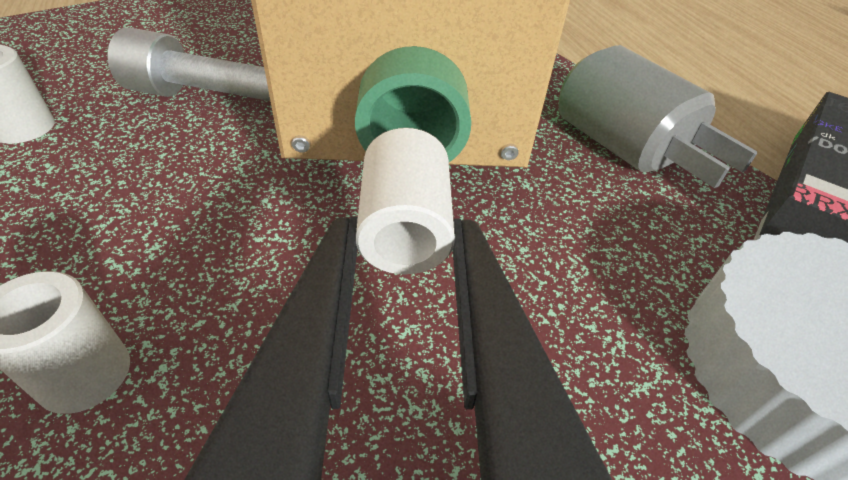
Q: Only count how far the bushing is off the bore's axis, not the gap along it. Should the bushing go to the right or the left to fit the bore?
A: It should go to the right.
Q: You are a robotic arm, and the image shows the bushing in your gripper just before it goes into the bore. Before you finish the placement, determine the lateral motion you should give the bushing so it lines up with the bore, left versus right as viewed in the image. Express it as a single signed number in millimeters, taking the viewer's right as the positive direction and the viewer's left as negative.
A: +1.2 mm
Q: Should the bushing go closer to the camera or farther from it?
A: Closer
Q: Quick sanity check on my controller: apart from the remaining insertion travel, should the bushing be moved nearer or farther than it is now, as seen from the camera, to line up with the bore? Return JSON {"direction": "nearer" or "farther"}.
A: {"direction": "nearer"}
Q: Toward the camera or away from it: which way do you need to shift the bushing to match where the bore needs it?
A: Toward
